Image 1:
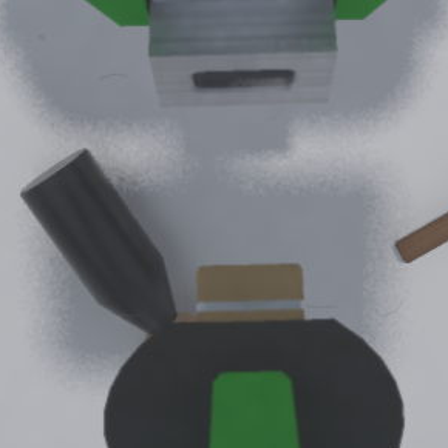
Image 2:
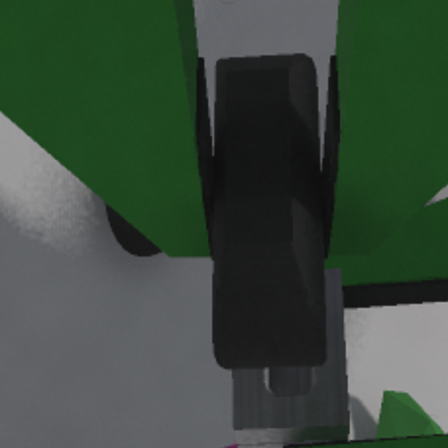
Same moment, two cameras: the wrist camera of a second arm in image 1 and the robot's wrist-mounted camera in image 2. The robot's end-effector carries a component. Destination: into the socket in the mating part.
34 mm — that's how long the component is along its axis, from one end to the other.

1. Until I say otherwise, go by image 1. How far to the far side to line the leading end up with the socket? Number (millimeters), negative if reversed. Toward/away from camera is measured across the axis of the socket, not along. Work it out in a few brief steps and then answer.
Image 1: leading end at (249, 268), socket at (243, 81)
Image 2: leading end at (282, 278), socket at (288, 347)
Let g be the gap along the axis, d the offset away from image 1's camera, and s the offset to the right in image 1
s ≈ 0.0 mm
In image 1 it looks 25.3 mm out along the axis: 0.91 g + 0.42 d = 25.3
In image 2 it looks 0.0 mm across the axis (right is positive): -1.0 d - 0.04 s = 0.0
Solving: g = 27.8 mm, d = 0.0 mm
Final answer: 0.0
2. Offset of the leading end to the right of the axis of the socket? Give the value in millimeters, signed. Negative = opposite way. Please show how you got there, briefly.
Leading end at (249, 268), socket at (243, 81)
Gap along the axis ≈ 27.8 mm
Pushed straight in, it lands at (244, 81)
Its miss has a component of 0.3 px right
Scale that way ≈ 6.84 px/mm
Offset = 0.3 / 6.84 = 0.0 mm
Final answer: 0.0
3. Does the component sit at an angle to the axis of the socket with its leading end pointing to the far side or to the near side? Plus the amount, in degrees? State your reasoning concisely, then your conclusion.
Leading end at (249, 268)
10 mm back along its center line: (251, 341)
If it were straight, that would be at (251, 340)
The difference has a component of 0.4 px to the far side
At about 1.0 px/mm, that's 0.4 / 1.0 = 0.4 mm
Its tail end leans asin(0.4 / 10) = 2° that way, so its leading end points to the near side
Final answer: near side, 2 degrees
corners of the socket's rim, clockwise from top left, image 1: (191, 73), (295, 70), (293, 89), (194, 92)
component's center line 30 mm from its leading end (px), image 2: (261, 172)
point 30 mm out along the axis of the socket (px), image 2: (282, 271)
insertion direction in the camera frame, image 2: [0.06, 0.41, 0.91]
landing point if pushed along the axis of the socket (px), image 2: (288, 347)
